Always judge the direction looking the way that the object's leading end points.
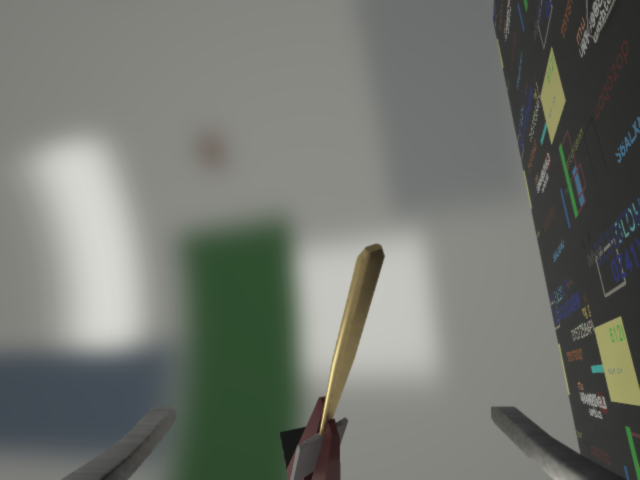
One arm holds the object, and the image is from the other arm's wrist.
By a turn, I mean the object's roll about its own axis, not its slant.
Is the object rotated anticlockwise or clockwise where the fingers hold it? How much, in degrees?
20 deg clockwise
